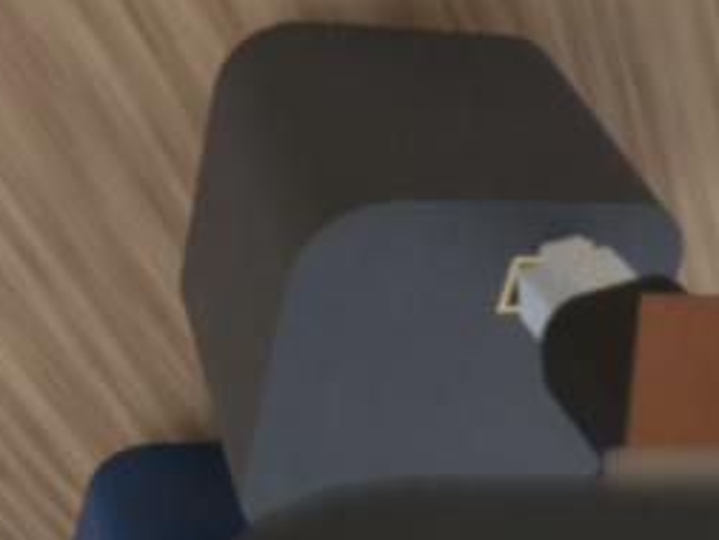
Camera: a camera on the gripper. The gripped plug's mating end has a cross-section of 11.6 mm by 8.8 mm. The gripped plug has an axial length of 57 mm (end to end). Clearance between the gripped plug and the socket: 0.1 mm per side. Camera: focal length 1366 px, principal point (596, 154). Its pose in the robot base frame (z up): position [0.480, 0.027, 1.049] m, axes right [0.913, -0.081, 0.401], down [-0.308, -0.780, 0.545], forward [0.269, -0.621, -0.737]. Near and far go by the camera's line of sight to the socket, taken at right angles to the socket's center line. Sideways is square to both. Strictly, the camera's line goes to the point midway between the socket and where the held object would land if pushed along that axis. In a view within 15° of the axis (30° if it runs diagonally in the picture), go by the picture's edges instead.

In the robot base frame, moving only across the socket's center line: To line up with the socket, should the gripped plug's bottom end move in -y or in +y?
-y
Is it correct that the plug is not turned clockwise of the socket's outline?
Yes
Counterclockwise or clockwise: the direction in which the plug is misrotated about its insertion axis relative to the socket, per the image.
counterclockwise
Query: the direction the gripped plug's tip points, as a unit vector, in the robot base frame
[-0.03, -0.23, -0.97]
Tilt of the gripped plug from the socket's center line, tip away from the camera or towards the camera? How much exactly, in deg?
Away, 12 deg
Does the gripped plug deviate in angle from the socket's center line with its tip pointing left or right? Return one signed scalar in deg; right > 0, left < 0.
-6
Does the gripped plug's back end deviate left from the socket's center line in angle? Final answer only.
No
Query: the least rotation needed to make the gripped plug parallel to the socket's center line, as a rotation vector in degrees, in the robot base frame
[13, -2, 0]
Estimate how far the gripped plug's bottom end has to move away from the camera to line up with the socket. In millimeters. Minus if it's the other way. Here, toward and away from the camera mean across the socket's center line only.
5.0
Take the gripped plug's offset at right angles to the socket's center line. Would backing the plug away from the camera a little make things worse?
No
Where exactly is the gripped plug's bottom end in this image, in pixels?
(563, 280)
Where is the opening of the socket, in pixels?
(554, 283)
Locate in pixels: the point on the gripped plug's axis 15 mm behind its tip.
(614, 338)
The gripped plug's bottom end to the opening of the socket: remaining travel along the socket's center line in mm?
5.2 mm
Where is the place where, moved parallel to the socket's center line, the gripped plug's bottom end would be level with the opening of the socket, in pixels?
(547, 254)
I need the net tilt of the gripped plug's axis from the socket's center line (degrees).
13 deg
